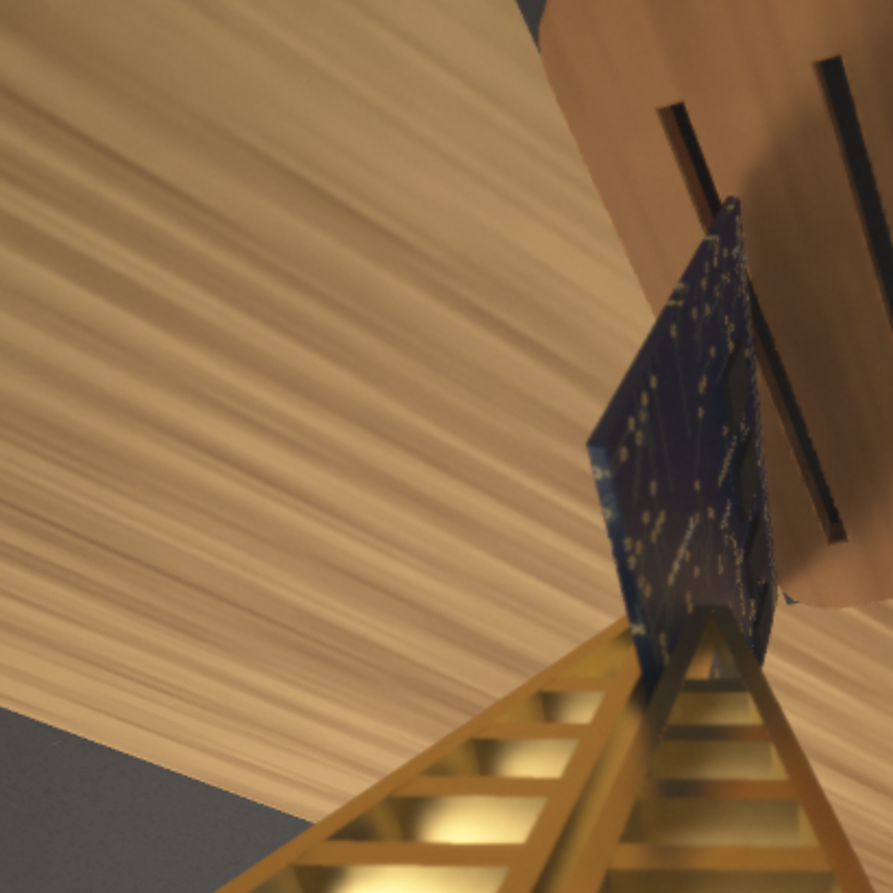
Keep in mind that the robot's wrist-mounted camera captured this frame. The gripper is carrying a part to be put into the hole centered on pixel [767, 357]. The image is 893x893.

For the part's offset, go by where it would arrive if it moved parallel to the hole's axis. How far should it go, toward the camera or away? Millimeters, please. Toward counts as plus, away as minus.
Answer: +10.8 mm

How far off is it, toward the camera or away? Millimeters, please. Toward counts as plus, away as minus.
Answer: -10.8 mm

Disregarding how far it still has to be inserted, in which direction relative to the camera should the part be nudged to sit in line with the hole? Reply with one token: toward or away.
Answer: toward

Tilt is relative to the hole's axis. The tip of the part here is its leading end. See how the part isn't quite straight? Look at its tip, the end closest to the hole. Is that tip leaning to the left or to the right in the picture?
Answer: Right

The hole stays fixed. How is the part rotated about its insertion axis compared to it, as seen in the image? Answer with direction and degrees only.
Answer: clockwise 15.1 degrees

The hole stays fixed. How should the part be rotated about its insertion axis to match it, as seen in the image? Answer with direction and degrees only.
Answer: counterclockwise 15.1 degrees

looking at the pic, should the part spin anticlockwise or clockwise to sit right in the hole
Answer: anticlockwise
